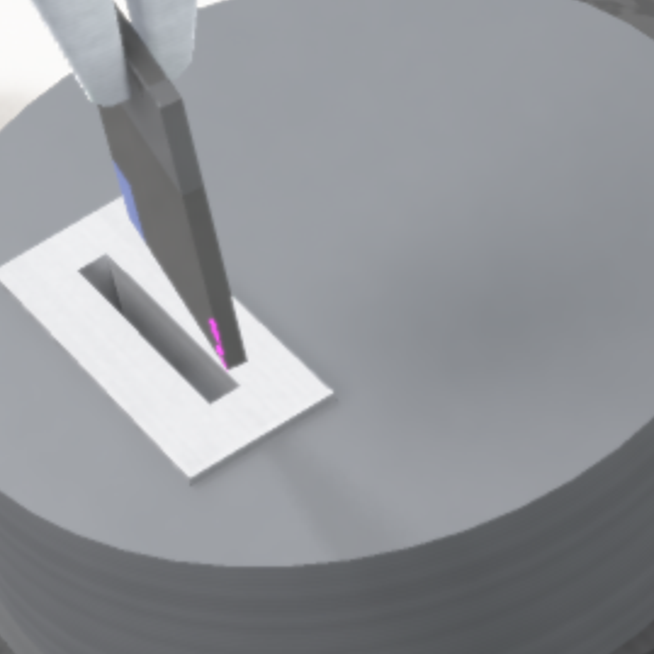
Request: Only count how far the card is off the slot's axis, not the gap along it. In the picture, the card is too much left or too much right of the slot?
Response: Too much right
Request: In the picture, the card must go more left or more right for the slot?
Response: More left
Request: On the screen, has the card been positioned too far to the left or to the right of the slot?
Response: It has been positioned too far to the right.
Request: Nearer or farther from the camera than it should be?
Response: nearer
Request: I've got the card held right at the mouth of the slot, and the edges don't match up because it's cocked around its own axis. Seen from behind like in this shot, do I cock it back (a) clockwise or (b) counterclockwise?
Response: b
